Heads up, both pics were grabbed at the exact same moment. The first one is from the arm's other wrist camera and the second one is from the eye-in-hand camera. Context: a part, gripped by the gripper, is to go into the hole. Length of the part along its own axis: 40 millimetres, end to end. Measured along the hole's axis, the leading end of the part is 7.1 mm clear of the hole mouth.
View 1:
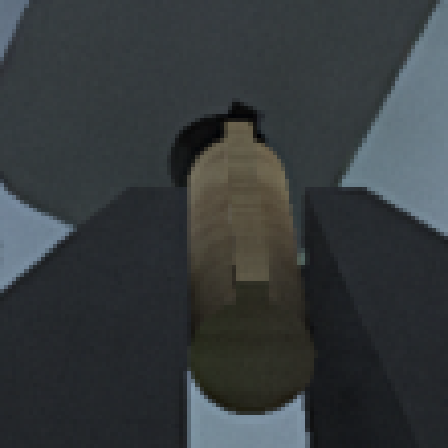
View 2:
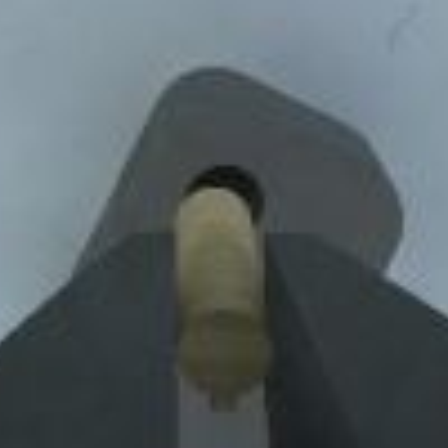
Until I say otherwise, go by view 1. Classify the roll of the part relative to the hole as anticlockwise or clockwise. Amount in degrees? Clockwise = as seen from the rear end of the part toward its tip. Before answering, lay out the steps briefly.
Across its tip, its midline runs from (189, 183) to (285, 184)
Matched to the hole, that would run from (194, 163) to (280, 203)
So it's rolled about 26° anticlockwise
Answer: 26° anticlockwise

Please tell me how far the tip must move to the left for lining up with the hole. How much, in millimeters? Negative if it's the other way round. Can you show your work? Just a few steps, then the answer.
Tip at (237, 183), hole at (220, 164)
Gap along the axis ≈ 7.1 mm
Pushed straight in, it lands at (235, 161)
Its miss has a component of 15.9 px to the right
Scale that way ≈ 10.61 px/mm
Offset = 15.9 / 10.61 = 1.5 mm
Answer: 1.5

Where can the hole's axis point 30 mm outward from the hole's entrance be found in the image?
(226, 277)

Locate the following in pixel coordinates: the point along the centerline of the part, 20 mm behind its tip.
(244, 260)

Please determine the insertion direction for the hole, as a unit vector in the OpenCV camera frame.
[0.00, -0.33, 0.94]

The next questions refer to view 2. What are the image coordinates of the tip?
(214, 222)

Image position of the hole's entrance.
(224, 203)

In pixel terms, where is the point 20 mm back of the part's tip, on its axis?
(218, 280)

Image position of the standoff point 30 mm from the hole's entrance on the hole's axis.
(234, 286)

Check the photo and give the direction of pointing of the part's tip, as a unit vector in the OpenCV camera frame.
[0.00, -0.33, 0.94]

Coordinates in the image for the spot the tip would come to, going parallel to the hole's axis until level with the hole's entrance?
(212, 205)

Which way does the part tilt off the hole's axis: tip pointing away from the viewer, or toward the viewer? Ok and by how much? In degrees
0°

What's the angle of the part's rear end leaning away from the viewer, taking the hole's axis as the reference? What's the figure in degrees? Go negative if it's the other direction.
0

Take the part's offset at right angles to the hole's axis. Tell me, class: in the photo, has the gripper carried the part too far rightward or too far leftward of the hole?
It has carried it too far leftward.

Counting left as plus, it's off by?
1.5 mm
